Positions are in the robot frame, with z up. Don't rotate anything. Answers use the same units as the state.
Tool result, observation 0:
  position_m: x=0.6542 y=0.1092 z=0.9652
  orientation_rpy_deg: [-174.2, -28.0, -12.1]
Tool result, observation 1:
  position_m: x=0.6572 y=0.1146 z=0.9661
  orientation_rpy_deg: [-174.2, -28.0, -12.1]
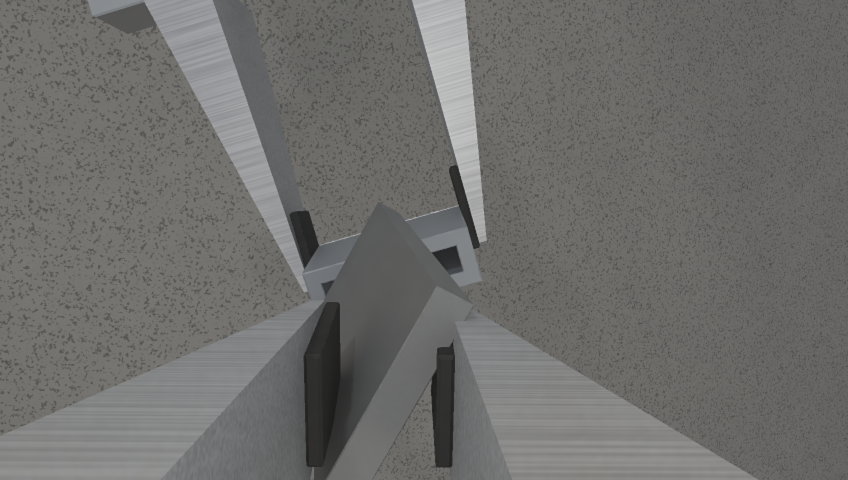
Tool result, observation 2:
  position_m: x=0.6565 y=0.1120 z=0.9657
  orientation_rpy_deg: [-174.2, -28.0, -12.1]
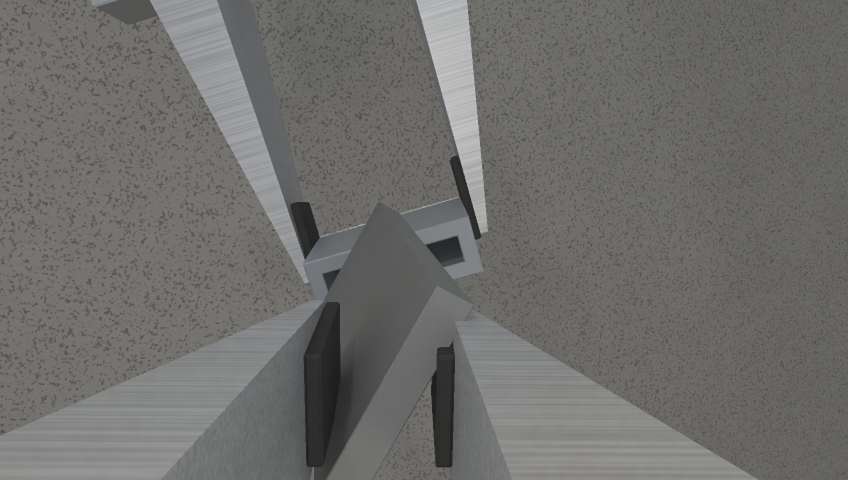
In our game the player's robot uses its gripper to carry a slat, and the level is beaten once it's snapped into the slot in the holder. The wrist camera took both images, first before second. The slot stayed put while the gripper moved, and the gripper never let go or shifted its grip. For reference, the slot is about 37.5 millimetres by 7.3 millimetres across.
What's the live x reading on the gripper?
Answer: 0.6565
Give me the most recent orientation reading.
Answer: [-174.2, -28.0, -12.1]
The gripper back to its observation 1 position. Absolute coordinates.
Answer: x=0.6572 y=0.1146 z=0.9661
